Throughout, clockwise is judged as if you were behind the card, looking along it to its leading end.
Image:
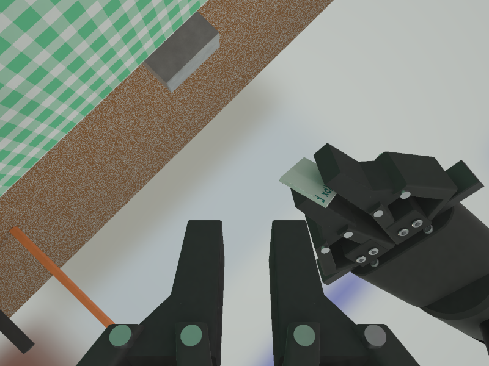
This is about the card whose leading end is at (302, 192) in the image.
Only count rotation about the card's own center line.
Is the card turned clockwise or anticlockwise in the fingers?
Clockwise
